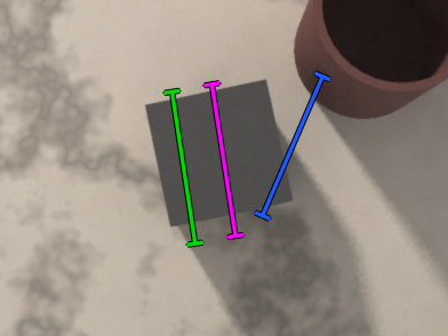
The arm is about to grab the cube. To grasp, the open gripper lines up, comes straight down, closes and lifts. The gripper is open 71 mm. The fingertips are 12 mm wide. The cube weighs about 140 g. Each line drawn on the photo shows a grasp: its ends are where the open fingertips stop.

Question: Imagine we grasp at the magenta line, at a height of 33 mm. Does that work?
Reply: Yes
